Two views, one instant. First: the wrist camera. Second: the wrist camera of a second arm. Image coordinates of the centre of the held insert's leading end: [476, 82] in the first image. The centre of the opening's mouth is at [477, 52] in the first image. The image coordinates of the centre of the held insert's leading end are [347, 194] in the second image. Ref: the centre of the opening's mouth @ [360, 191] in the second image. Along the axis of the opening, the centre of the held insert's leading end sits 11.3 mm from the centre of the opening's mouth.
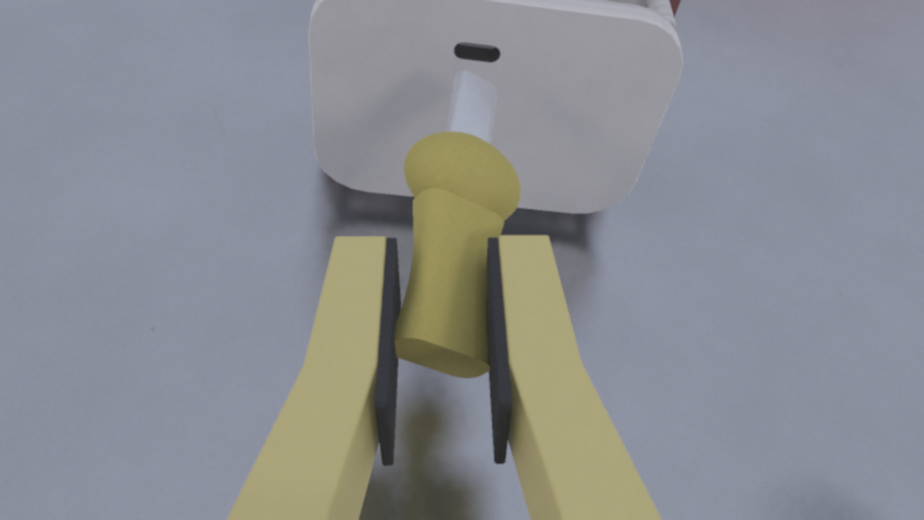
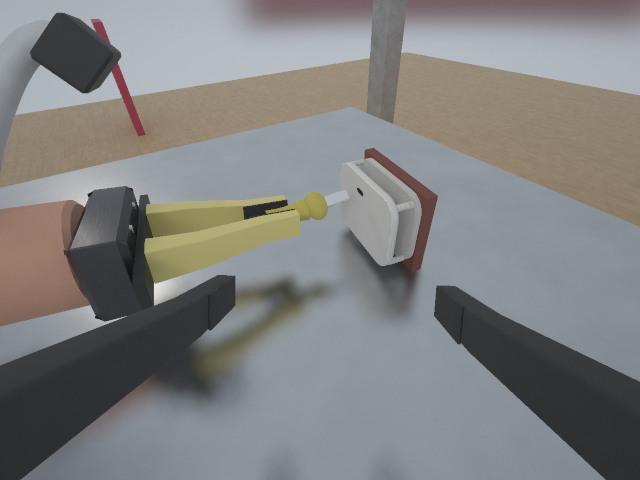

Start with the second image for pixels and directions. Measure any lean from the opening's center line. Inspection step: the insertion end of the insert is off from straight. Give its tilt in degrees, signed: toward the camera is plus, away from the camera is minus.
8.0°
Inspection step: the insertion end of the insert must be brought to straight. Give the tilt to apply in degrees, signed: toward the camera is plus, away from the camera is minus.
-8.0°
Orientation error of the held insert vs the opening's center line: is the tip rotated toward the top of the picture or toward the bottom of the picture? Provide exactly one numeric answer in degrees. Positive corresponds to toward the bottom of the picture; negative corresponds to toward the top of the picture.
-5.2
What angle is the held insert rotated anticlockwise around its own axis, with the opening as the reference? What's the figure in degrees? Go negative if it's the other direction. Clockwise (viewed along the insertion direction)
-24.7
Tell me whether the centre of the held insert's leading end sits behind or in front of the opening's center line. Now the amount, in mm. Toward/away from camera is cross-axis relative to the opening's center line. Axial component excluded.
0.1 mm in front
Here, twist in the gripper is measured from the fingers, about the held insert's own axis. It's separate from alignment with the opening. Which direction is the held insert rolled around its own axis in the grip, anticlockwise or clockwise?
Clockwise
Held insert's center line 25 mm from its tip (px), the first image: [464, 173]
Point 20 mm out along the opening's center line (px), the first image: [475, 108]
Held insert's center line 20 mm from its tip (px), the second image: [323, 202]
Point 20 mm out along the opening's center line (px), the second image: [337, 197]
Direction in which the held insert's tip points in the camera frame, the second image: [0.94, -0.33, 0.12]
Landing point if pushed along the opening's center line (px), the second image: [360, 191]
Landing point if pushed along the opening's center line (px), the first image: [477, 52]
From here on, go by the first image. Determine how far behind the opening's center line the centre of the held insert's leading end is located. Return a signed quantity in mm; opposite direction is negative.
-0.1
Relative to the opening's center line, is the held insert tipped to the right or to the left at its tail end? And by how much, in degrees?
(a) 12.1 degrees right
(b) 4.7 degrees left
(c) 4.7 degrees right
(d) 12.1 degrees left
b
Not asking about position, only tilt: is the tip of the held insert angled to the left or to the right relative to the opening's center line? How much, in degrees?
4.7 degrees right
